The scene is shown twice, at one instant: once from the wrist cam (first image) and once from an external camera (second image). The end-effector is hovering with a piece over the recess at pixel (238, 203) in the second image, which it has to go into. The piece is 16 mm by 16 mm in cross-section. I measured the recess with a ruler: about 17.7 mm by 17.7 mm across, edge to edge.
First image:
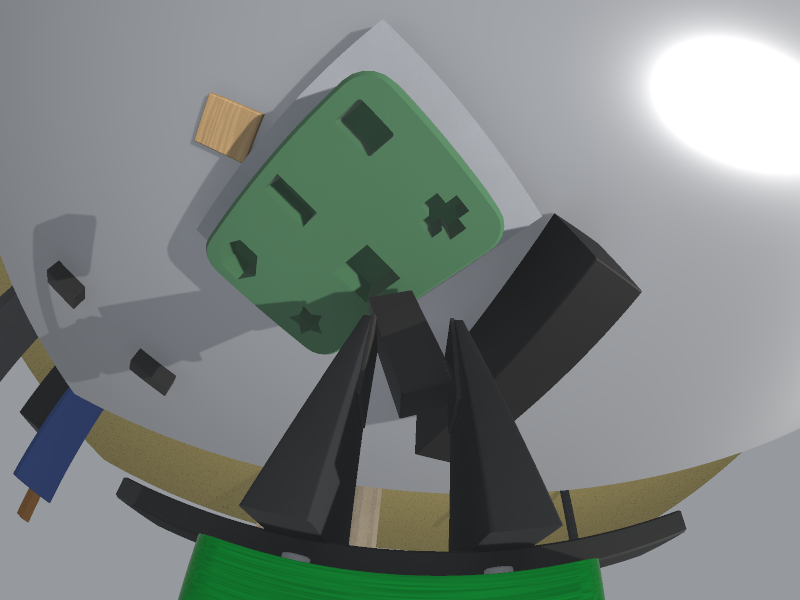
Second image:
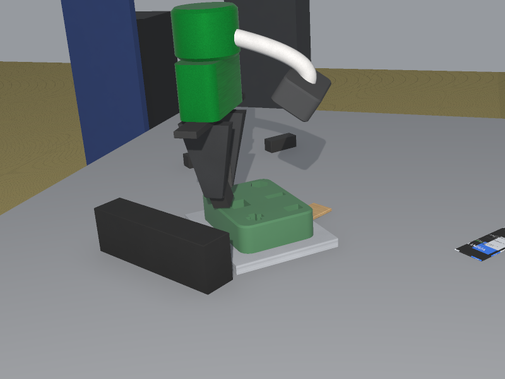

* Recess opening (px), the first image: [366, 275]
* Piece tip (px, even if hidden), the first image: [389, 308]
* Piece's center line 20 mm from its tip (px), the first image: [405, 349]
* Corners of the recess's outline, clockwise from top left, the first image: [333, 272], [367, 244], [400, 278], [366, 302]
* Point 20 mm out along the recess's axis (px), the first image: [357, 306]
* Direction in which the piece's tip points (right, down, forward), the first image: [-0.29, -0.65, 0.71]
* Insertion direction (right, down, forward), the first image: [0.06, -0.57, 0.82]
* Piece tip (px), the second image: [224, 202]
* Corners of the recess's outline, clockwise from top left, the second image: [226, 202], [243, 198], [251, 205], [234, 209]
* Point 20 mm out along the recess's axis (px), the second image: [237, 184]
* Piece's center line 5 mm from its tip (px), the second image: [222, 198]
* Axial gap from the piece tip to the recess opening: 4.7 mm
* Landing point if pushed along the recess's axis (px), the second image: [224, 206]
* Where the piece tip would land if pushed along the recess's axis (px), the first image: [390, 301]
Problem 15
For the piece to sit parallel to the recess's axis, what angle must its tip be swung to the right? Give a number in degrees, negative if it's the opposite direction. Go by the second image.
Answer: -14
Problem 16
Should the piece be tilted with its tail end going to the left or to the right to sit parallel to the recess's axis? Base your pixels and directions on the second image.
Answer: Right
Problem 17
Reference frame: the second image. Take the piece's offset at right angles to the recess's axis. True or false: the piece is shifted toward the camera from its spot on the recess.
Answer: True
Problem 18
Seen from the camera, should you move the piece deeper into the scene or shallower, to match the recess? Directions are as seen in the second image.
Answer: Deeper
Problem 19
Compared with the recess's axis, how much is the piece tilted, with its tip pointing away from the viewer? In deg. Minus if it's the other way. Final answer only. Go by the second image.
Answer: 17
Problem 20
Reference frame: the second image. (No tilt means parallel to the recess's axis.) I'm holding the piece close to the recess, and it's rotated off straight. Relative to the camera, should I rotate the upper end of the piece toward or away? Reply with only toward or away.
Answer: away
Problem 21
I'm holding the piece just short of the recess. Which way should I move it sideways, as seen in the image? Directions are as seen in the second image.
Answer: Right.
